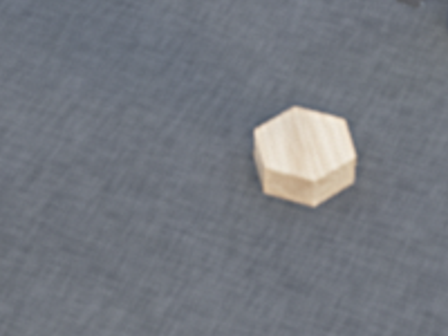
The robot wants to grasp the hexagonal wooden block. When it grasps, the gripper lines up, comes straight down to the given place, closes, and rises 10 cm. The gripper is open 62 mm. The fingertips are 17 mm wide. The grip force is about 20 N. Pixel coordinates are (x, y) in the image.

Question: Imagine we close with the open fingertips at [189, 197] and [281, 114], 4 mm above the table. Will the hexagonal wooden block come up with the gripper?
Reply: No
